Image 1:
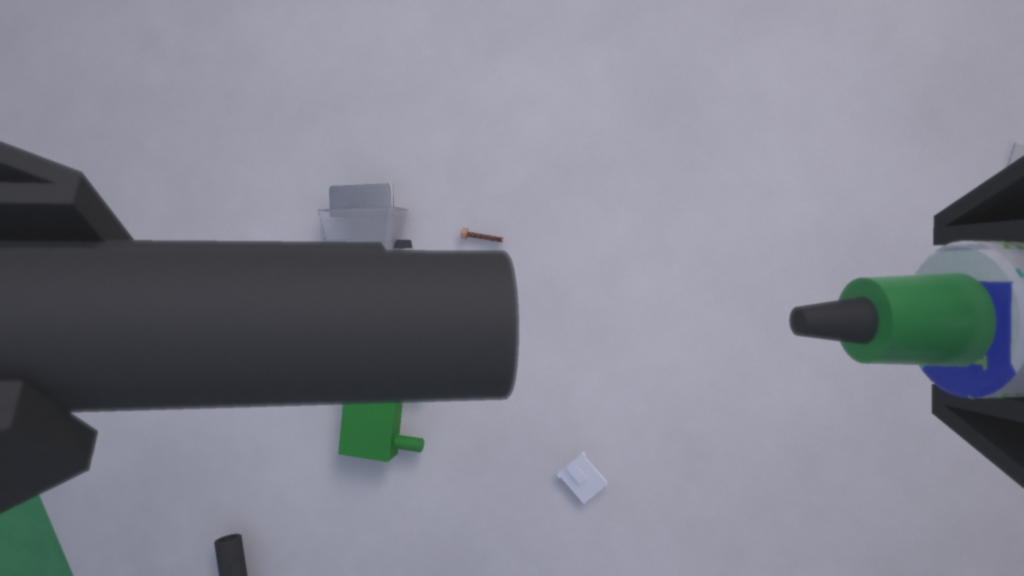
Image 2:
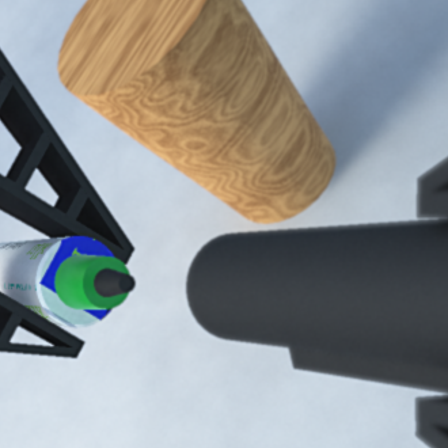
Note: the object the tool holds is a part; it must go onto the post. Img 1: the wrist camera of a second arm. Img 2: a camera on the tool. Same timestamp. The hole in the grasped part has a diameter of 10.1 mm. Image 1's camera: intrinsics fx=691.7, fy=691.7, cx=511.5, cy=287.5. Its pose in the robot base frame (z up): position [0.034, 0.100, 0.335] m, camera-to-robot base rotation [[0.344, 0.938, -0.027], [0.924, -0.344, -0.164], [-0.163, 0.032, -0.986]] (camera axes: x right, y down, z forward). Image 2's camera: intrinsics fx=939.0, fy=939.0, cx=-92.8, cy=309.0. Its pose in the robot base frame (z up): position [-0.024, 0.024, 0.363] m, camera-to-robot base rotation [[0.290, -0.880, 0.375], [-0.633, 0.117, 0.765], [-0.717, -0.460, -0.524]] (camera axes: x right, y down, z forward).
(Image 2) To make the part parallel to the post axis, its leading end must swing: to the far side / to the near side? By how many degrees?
0.0 degrees
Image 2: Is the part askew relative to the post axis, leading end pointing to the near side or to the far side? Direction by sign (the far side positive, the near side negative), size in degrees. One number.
0.0
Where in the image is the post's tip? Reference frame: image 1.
[797, 321]
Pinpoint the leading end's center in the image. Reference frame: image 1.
[506, 324]
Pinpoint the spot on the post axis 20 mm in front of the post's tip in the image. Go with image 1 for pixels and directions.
[602, 323]
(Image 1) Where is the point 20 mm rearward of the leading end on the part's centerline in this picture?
[280, 327]
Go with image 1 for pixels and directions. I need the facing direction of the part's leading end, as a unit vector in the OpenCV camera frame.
[0.99, 0.00, 0.16]
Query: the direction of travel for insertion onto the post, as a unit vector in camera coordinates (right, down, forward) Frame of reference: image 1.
[0.99, 0.00, 0.16]
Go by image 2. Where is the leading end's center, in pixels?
[233, 286]
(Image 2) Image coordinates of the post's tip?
[127, 283]
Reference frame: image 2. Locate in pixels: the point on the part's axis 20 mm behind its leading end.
[340, 289]
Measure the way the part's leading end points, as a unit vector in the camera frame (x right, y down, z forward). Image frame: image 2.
[-0.23, -0.04, 0.97]
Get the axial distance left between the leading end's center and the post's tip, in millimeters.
29.2 mm
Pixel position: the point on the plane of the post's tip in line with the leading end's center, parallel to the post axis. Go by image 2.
[127, 283]
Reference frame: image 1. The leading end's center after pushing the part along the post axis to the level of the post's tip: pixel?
[797, 321]
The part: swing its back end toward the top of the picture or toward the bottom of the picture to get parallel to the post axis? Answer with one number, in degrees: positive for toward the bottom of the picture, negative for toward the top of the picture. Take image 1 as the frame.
0.0
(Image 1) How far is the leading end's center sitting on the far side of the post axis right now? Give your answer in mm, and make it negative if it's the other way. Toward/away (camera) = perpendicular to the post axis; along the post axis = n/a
0.0
